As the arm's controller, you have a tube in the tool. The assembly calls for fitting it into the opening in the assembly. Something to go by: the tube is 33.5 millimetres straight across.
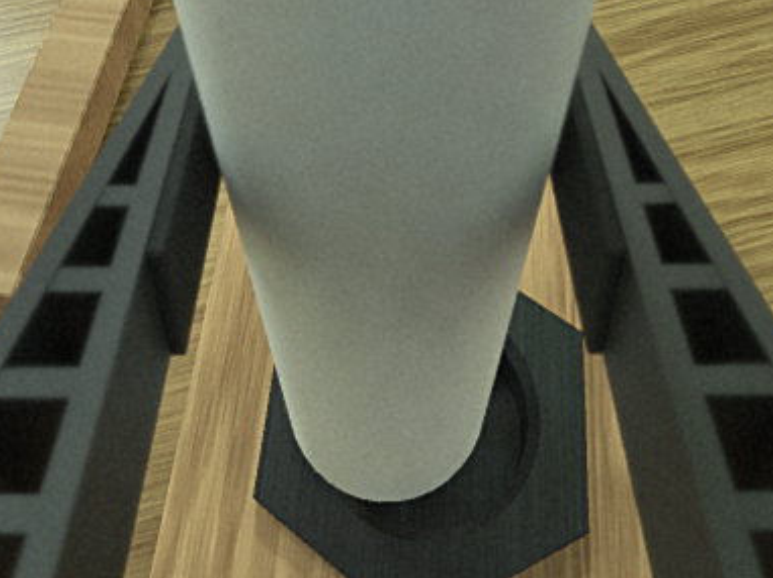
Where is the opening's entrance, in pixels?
(425, 410)
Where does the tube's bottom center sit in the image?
(386, 392)
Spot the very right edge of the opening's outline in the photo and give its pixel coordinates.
(528, 409)
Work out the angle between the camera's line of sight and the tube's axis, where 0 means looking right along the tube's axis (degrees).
17
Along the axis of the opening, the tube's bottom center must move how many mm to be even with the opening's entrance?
Unclear from nearly end-on: about 0 to 16 mm. A look from the side would settle it.
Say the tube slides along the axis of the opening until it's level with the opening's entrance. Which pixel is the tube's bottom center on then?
(387, 400)
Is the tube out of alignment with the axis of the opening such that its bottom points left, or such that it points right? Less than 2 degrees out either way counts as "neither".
neither
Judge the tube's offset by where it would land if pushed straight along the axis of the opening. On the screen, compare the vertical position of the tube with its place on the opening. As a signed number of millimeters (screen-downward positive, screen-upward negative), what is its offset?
-1.6 mm
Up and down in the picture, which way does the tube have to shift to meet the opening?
Down
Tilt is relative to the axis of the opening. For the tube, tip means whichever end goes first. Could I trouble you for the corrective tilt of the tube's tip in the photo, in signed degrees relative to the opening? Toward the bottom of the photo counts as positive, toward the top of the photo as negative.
-4°
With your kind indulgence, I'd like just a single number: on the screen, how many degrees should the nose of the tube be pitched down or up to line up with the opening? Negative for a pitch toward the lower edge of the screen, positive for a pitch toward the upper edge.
+4°
